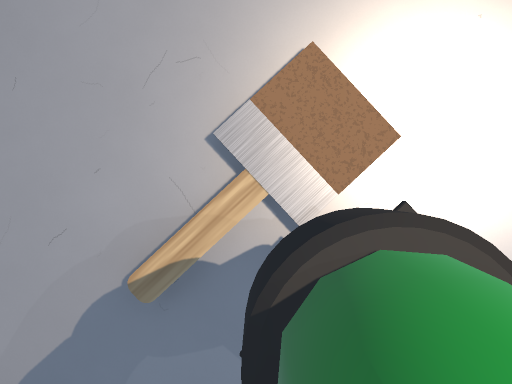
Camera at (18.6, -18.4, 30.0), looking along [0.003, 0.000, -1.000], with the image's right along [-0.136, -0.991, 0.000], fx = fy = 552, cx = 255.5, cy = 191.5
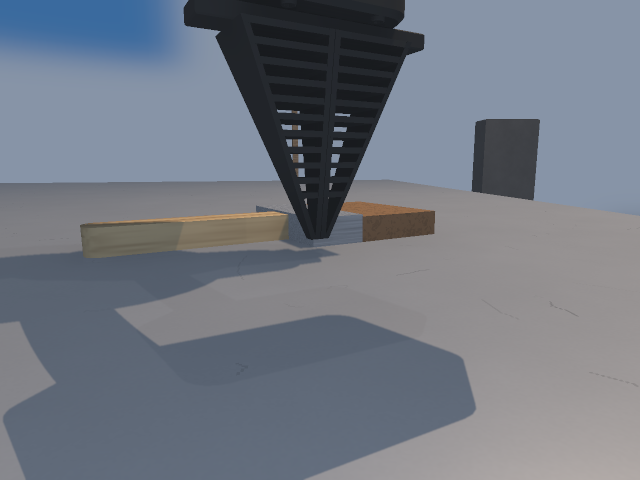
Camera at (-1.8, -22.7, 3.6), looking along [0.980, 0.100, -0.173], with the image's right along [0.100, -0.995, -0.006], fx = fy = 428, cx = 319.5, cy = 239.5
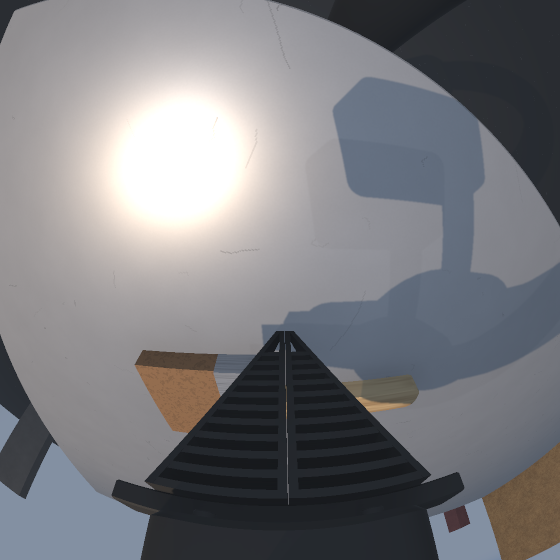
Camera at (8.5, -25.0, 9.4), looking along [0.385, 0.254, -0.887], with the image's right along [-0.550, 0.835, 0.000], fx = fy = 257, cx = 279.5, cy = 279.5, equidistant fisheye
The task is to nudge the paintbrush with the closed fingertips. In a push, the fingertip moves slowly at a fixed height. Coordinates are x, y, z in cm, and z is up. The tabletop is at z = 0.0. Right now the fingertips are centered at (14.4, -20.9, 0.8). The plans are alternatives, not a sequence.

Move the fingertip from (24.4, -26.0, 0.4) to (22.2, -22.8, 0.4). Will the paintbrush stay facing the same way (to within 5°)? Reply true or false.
true

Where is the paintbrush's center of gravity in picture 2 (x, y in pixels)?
(300, 222)

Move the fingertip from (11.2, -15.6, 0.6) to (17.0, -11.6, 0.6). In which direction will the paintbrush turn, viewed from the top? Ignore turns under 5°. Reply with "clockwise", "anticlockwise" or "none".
clockwise

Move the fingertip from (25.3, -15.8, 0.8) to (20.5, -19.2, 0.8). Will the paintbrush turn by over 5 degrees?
No.

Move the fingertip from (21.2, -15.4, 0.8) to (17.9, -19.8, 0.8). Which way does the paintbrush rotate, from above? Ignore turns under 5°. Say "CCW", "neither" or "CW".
CCW

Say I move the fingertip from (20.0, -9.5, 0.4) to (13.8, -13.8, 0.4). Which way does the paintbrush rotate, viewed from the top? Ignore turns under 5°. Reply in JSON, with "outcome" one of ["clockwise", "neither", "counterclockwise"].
{"outcome": "counterclockwise"}

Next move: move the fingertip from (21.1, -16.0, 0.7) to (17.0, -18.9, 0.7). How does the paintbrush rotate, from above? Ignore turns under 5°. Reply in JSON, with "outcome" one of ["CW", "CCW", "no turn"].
{"outcome": "CCW"}

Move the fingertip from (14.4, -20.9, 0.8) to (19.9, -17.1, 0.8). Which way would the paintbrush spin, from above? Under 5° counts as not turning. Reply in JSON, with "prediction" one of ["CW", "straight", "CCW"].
{"prediction": "CW"}

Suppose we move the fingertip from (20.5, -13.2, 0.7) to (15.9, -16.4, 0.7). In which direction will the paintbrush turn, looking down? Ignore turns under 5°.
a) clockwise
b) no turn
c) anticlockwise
c

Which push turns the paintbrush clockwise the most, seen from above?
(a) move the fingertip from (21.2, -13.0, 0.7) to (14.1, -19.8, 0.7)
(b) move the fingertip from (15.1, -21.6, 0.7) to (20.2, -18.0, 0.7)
(b)

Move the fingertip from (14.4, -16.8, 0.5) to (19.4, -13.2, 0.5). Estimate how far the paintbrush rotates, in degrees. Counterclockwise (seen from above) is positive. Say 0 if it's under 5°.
-29

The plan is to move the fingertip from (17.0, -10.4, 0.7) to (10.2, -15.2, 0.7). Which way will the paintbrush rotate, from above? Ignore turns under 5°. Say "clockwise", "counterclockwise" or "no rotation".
counterclockwise

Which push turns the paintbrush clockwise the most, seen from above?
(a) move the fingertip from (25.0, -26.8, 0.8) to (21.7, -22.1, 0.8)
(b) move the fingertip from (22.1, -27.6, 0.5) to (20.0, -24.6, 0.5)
(b)
